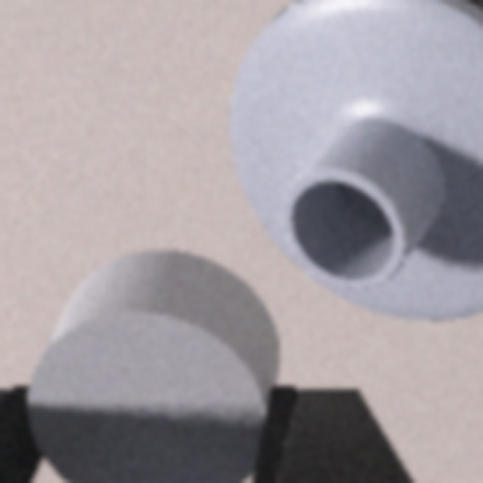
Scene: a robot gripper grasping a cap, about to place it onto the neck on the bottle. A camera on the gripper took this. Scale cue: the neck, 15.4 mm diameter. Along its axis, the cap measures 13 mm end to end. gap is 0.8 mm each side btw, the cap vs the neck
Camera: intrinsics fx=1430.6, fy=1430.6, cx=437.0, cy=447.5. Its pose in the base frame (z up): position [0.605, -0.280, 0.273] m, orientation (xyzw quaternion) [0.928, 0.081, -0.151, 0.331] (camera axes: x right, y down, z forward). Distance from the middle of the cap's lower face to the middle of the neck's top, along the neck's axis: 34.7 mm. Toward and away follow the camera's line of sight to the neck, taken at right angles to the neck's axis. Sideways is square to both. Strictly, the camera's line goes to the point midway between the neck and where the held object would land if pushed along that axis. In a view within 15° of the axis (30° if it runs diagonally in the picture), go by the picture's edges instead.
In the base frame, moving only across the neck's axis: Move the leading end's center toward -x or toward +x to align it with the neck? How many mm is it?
2.9 mm +x
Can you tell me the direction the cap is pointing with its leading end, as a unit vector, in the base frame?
[-0.32, -0.15, -0.93]
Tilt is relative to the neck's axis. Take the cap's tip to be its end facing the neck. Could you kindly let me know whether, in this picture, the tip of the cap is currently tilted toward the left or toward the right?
The tip is tilted toward the left.
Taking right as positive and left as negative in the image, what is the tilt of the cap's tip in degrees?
-11°
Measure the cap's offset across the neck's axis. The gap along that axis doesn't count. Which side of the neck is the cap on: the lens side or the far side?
the lens side
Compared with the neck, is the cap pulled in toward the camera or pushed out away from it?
Pulled in
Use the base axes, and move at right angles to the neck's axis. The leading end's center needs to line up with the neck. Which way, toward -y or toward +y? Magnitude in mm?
5.8 mm -y
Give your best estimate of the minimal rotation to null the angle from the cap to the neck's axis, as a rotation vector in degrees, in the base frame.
[9, -19, 0]
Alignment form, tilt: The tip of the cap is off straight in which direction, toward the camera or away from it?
The tip is off straight by 18° away from the camera.
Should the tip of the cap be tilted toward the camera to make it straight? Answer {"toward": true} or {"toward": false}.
{"toward": true}
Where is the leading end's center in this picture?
(172, 349)
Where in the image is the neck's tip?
(342, 231)
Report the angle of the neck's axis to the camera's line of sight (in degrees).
38
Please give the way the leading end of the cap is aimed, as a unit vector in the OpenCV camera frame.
[0.00, -0.52, 0.86]
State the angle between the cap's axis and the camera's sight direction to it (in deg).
29
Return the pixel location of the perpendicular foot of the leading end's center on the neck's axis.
(203, 406)
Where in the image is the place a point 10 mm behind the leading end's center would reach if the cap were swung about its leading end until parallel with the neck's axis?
(118, 410)
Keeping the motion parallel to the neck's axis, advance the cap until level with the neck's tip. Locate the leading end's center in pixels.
(319, 180)
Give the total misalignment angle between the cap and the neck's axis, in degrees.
21
